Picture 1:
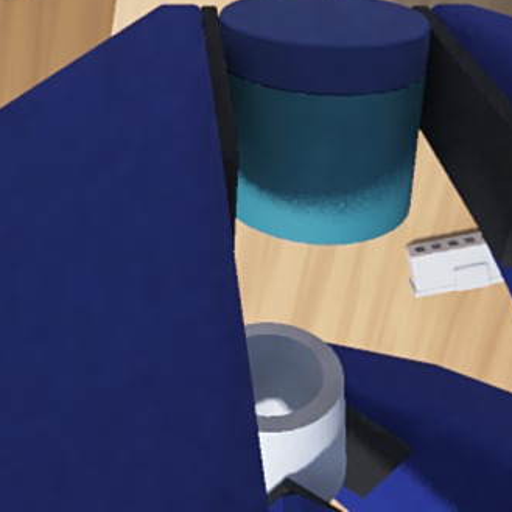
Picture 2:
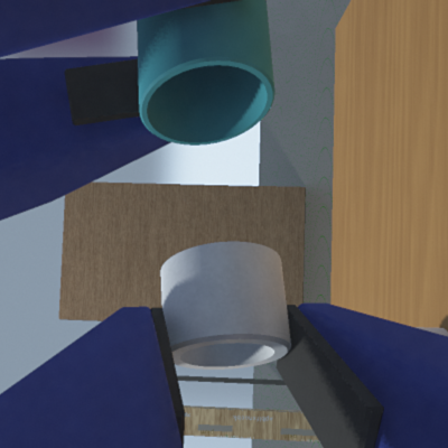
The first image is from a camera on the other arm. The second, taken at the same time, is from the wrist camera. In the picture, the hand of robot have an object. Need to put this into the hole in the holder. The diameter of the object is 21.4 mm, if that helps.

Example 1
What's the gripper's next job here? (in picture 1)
Swing the object's rear end 5° left, pivoting on its leading end. Shift the object 4 mm right and 1 mm toward the camera. Then guide it straight in.
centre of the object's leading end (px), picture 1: [267, 372]
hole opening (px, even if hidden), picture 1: [310, 192]
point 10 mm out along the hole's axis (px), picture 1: [305, 259]
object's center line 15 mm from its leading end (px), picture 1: [273, 452]
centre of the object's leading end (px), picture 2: [219, 269]
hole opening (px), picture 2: [205, 108]
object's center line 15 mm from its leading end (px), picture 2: [225, 349]
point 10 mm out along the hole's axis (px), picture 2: [208, 157]
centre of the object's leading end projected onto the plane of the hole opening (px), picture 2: [210, 122]
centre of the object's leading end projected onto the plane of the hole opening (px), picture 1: [277, 187]

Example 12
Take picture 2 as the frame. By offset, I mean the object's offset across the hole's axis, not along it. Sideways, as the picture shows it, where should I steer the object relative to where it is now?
Further left
